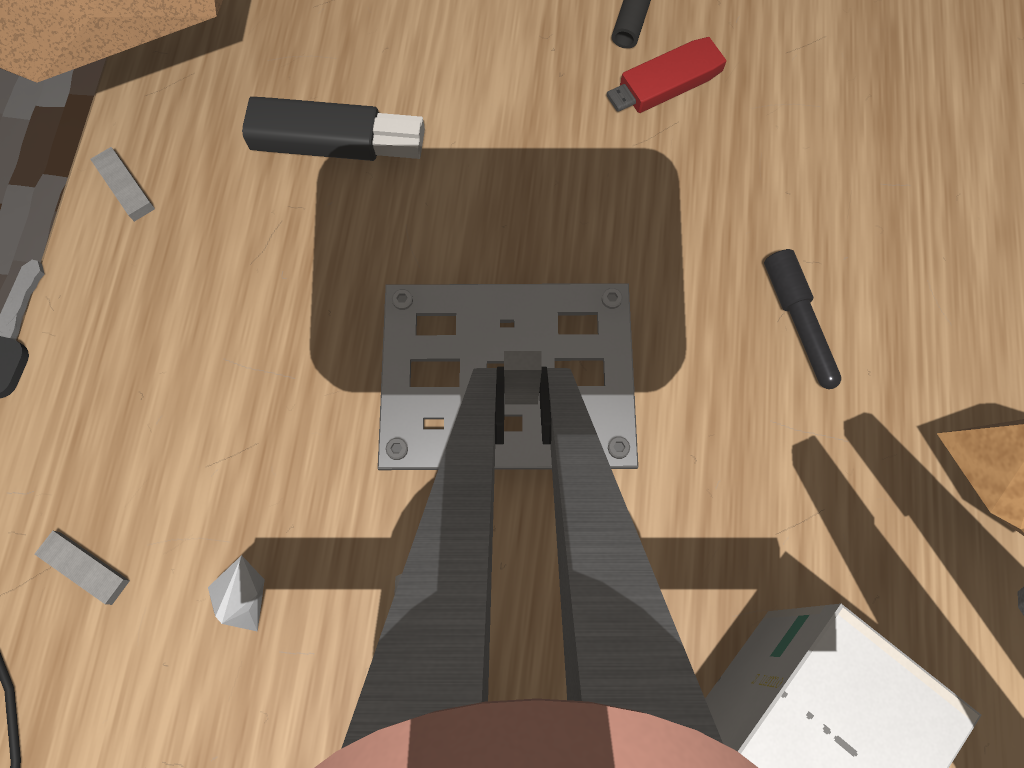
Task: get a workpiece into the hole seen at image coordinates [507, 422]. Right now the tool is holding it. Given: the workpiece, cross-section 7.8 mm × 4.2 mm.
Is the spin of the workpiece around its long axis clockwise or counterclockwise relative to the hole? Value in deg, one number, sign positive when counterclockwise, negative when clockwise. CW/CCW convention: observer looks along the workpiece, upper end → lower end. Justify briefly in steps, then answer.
Across its lower end, its midline runs from [505, 395] to [537, 395]
Matched to the hole, that would run from [505, 395] to [537, 395]
So it's rolled about 0°
So: 0

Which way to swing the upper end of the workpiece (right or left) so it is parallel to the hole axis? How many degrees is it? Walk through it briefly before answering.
Lower end at [521, 395]
20 mm back along its center line: [522, 369]
If it were straight, that would be at [522, 369]
The difference has a component of 0.0 px left
At about 4.66 px/mm, that's 0.0 / 4.66 = 0.0 mm
Its upper end leans asin(0.0 / 20) = 0° that way
So: 0°

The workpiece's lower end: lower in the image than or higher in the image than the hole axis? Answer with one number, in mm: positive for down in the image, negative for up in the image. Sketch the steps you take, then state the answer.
Lower end at [521, 395], hole at [507, 422]
Gap along the axis ≈ 43.3 mm
Pushed straight in, it lands at [519, 438]
Its miss has a component of 15.6 px down in the image
Scale that way ≈ 3.36 px/mm
Offset = 15.6 / 3.36 = 4.6 mm
So: 4.6

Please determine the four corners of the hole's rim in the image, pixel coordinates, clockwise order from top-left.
[492, 414], [522, 414], [522, 431], [492, 431]

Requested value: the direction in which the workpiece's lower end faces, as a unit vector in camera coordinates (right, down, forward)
[0.00, 0.30, 0.95]

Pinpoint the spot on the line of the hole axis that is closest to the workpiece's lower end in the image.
[506, 377]
